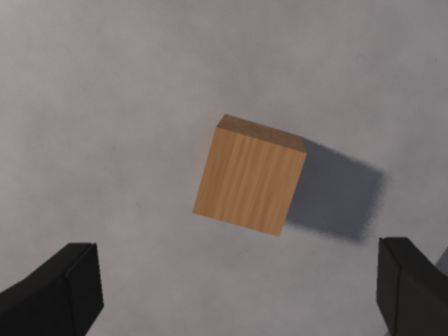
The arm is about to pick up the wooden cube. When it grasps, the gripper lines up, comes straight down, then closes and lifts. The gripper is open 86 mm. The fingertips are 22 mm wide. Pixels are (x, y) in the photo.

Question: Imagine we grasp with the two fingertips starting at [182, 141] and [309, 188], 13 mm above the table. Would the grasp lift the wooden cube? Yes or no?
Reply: Yes
